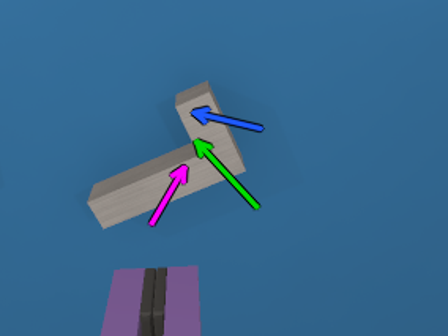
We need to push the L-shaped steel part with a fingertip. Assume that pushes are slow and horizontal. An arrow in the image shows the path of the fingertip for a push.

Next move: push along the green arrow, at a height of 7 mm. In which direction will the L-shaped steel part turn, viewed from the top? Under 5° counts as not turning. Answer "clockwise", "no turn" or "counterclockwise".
counterclockwise
